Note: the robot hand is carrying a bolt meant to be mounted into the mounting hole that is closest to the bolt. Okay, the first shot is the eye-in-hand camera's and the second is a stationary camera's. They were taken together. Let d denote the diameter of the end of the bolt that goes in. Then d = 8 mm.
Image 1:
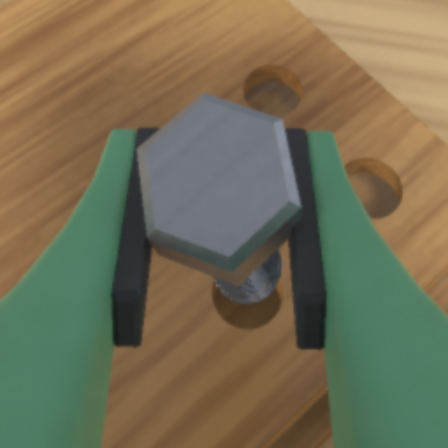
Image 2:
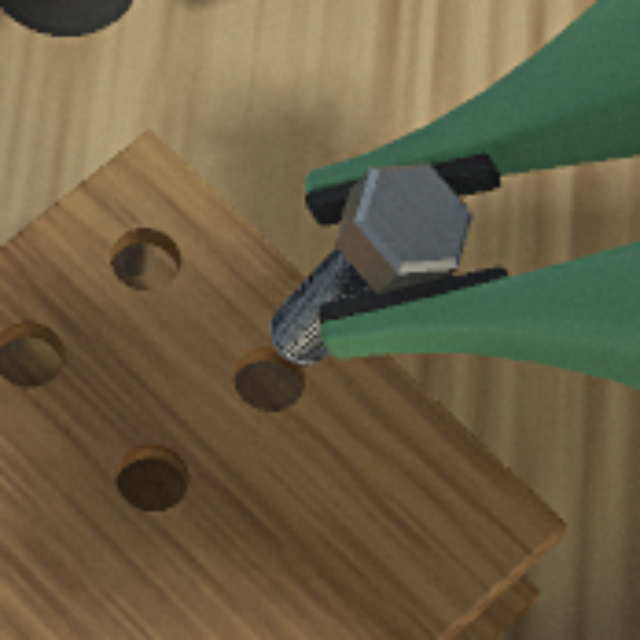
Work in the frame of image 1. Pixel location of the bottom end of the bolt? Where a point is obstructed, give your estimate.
(247, 265)
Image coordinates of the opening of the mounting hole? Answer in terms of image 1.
(247, 291)
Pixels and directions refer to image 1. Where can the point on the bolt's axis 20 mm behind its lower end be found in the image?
(232, 221)
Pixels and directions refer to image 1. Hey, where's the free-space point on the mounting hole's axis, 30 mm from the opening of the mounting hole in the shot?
(251, 158)
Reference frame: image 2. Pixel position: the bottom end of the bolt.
(299, 335)
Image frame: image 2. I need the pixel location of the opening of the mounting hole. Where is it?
(269, 378)
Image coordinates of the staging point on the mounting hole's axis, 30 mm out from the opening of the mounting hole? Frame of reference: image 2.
(296, 260)
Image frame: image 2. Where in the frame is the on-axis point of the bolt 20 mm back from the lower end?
(363, 270)
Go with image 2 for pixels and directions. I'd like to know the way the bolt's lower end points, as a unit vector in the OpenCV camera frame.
[-0.28, 0.45, 0.85]
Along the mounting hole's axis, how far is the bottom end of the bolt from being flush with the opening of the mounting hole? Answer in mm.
12 mm
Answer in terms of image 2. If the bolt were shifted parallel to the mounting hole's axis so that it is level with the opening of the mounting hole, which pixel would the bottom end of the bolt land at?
(289, 379)
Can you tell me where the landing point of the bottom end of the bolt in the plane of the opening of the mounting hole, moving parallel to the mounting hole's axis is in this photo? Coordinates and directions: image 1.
(245, 311)
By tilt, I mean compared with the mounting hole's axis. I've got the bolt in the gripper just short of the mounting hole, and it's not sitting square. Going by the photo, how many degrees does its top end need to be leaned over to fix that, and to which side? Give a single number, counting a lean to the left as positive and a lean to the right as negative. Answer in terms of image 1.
-4°
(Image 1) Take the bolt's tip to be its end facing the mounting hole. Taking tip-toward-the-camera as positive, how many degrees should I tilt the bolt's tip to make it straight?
14 degrees
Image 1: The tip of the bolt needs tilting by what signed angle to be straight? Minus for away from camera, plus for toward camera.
+14°
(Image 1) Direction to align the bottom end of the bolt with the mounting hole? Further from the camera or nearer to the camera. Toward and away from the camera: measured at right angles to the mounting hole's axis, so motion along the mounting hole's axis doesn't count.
further
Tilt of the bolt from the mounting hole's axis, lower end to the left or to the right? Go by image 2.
left
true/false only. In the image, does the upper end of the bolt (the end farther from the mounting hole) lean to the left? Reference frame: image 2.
false
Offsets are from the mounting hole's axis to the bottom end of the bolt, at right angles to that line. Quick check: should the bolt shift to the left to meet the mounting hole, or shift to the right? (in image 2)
It should shift to the left.
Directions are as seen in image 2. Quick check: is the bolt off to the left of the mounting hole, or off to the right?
It's off to the right.
